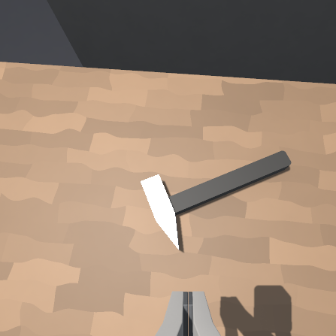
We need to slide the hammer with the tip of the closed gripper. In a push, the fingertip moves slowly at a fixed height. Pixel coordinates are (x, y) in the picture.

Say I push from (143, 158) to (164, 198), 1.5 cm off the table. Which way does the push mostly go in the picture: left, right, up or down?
down

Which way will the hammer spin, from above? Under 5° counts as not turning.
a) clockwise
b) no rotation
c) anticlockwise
b
